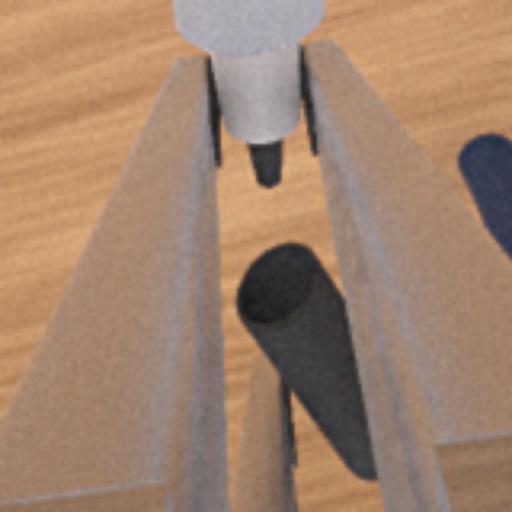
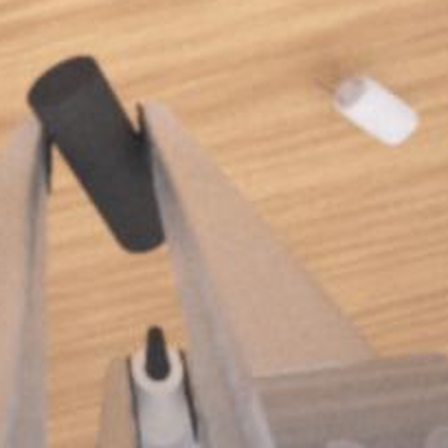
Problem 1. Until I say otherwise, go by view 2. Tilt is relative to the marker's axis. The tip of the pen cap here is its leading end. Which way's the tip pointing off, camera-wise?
Away from the camera.
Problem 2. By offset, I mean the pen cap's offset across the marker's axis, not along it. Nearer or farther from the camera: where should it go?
nearer
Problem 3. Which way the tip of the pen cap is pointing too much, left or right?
It points too much to the right.
